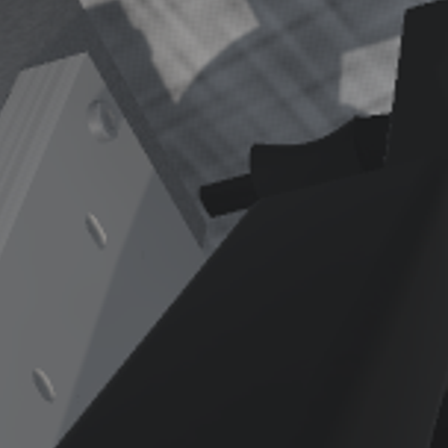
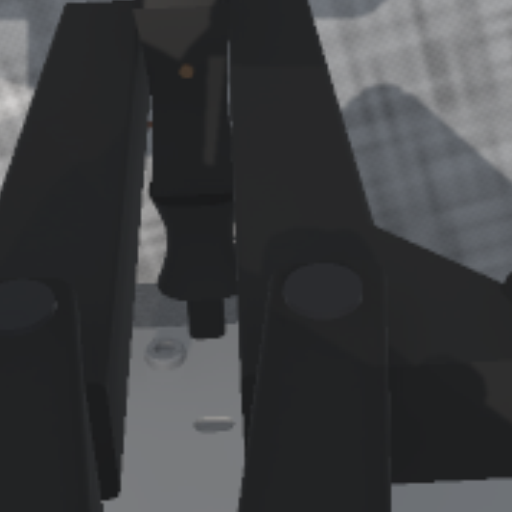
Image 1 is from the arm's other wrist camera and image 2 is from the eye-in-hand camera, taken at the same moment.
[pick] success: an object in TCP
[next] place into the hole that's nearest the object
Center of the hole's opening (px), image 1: (96, 231)
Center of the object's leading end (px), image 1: (205, 202)
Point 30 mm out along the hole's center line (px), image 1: (379, 156)
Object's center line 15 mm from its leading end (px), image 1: (348, 164)
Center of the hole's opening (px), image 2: (214, 424)
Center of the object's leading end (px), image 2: (207, 333)
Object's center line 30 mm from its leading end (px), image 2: (186, 62)
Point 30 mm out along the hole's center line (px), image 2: (195, 178)
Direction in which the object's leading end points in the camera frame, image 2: [0.05, 0.87, 0.49]
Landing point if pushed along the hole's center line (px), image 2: (214, 423)
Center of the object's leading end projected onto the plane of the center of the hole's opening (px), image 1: (96, 231)
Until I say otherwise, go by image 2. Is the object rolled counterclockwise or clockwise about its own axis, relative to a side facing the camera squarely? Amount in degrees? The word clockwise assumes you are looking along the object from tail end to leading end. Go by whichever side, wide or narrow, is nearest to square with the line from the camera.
Hard to tell from this view: probably between 23.0° clockwise and 5.0° counterclockwise. A closer look or another angle would help.
